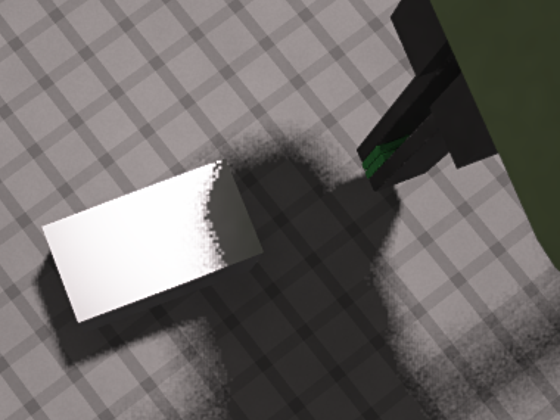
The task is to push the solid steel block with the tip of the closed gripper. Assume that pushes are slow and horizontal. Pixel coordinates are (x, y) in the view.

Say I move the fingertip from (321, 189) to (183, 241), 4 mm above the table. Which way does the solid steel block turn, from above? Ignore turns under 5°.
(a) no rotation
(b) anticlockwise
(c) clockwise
a
